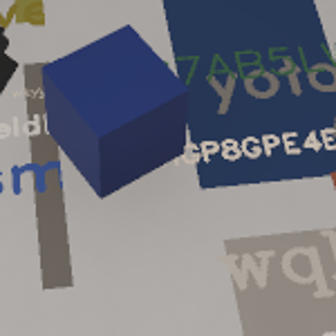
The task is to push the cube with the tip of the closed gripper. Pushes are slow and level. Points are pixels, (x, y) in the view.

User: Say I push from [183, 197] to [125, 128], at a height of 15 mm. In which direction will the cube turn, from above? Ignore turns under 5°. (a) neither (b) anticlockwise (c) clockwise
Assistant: a
